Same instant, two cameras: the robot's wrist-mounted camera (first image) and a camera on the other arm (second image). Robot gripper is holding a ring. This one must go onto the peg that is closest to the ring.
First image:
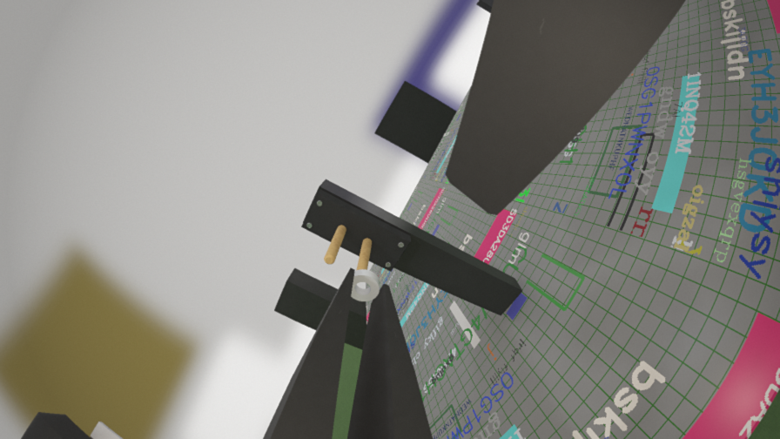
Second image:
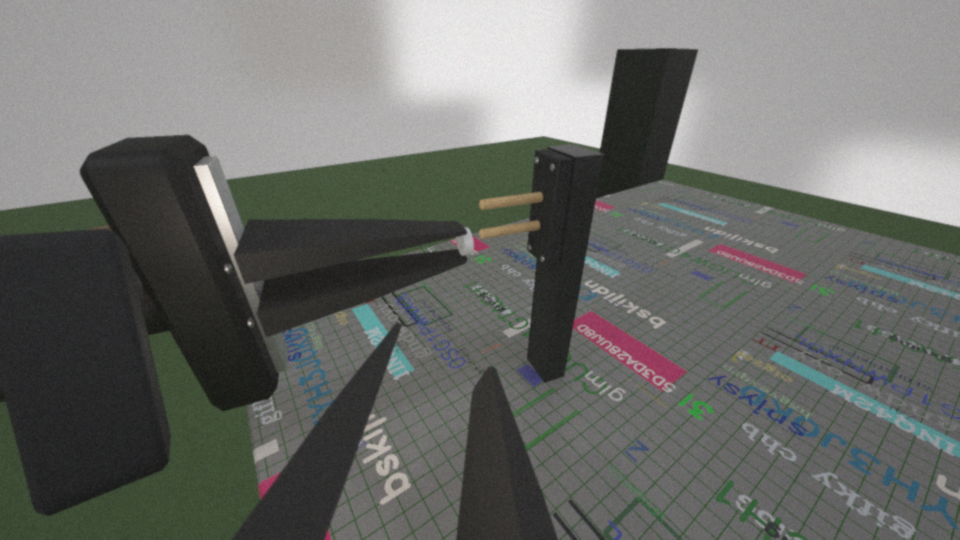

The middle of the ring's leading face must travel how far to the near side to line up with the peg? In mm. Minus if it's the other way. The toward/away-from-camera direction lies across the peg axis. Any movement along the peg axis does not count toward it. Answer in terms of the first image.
-2.4
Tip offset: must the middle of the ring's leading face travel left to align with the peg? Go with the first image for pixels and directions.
yes
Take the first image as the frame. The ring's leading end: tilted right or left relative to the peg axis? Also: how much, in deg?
0.0°
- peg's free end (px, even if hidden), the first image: [360, 276]
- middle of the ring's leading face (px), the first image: [363, 282]
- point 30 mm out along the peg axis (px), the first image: [354, 307]
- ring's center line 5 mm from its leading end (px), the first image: [363, 287]
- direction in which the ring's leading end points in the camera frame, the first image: [0.00, -0.37, 0.93]
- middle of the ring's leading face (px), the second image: [469, 240]
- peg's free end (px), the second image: [480, 234]
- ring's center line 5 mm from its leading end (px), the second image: [462, 242]
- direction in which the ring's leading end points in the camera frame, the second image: [0.93, -0.19, 0.32]
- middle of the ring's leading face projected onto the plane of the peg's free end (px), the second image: [481, 238]
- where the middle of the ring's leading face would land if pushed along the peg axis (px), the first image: [365, 273]
